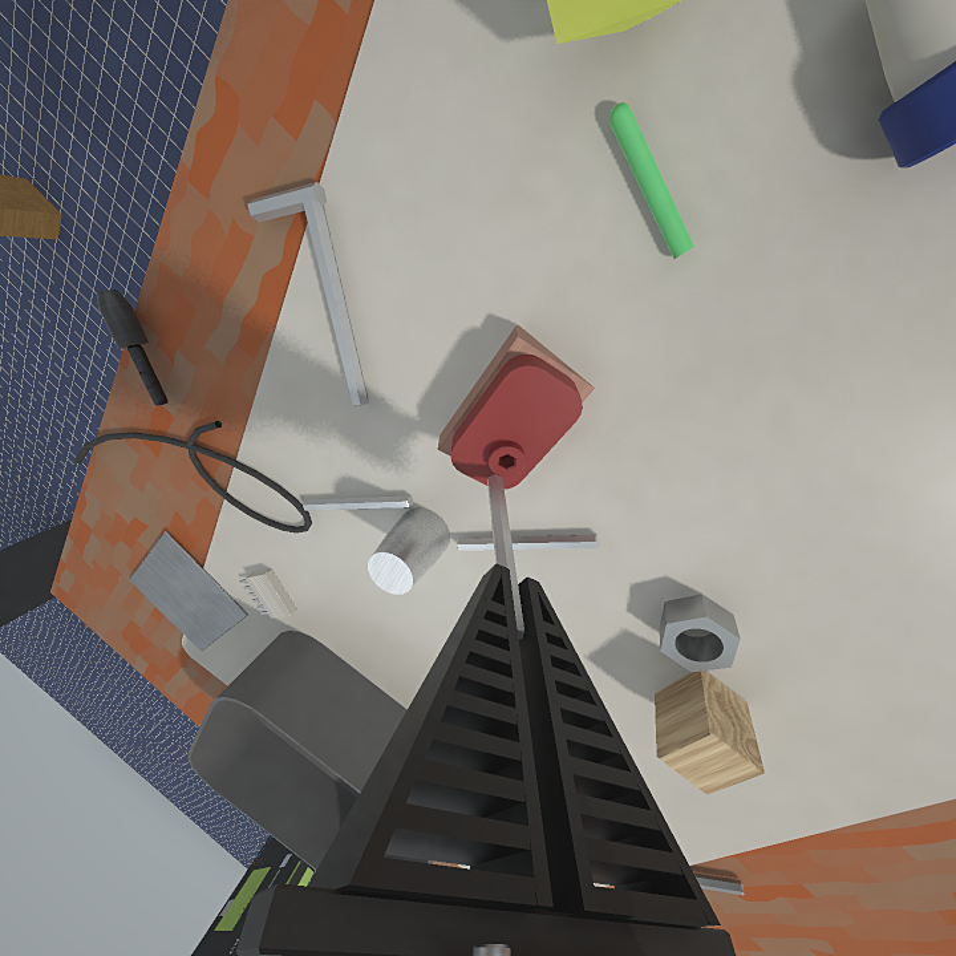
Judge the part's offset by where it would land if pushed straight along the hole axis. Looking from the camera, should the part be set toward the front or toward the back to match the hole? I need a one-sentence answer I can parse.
It should be set toward the front.
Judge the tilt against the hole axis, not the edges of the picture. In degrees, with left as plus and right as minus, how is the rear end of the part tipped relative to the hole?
-3°
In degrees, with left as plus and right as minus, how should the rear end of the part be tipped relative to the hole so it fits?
+3°
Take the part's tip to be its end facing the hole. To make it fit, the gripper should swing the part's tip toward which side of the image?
Right
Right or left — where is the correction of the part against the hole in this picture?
Right
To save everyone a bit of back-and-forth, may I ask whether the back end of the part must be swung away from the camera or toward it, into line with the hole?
Toward
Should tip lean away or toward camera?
away
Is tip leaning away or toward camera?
toward
